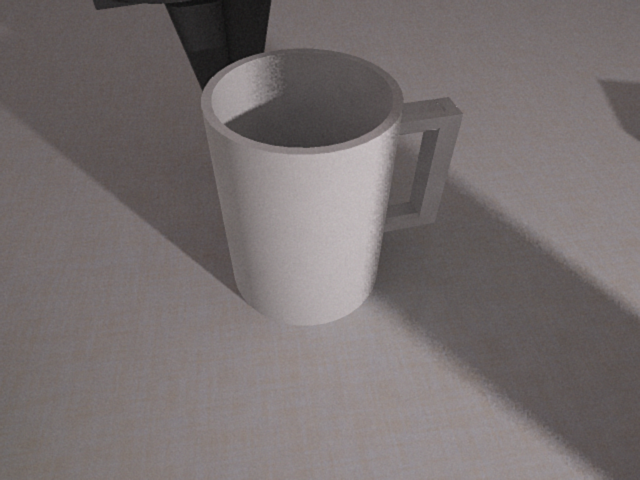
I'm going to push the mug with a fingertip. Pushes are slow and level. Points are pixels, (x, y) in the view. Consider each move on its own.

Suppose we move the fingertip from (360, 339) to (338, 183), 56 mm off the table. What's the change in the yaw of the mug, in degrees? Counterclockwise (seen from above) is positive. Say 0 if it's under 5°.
9

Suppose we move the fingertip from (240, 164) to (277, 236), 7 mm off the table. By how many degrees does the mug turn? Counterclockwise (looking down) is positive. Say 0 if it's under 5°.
9

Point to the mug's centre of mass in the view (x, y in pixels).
(319, 201)

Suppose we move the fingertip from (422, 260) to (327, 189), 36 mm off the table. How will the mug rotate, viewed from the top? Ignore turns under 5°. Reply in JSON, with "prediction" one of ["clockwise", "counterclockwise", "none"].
{"prediction": "counterclockwise"}

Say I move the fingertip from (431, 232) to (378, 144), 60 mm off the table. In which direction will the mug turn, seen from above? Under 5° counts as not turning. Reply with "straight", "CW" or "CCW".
CCW

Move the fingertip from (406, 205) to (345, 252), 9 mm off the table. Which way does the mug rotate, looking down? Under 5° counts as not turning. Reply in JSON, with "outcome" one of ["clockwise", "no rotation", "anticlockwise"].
{"outcome": "clockwise"}

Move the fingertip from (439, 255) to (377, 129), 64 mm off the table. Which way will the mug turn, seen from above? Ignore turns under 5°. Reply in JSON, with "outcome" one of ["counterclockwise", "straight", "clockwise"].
{"outcome": "counterclockwise"}
